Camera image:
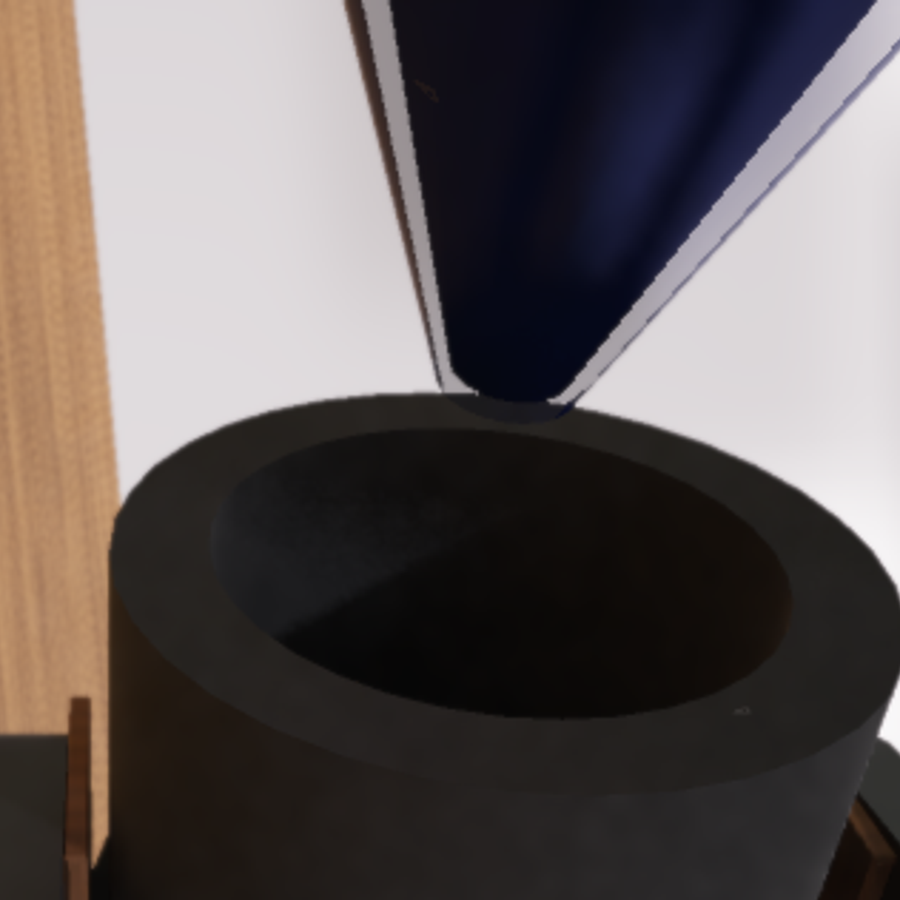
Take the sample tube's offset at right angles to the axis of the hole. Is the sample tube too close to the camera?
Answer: Yes.
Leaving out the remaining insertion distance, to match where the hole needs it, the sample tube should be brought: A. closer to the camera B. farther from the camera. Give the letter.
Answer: B
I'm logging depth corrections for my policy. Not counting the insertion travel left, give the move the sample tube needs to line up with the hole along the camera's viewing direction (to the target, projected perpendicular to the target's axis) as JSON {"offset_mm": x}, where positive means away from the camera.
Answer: {"offset_mm": 4}
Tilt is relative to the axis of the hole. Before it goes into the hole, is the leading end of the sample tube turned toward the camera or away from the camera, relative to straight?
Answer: away
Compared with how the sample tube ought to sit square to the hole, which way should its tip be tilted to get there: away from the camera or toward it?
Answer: Toward it
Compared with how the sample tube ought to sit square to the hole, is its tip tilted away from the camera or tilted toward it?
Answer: Away from the camera
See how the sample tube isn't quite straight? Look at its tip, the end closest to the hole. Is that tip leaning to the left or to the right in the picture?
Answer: Left
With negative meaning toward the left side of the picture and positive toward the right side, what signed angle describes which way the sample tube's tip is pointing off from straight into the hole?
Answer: -5°
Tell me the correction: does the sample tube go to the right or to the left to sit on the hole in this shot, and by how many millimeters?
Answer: To the right, 1 millimeter
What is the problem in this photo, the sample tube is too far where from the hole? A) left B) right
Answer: A
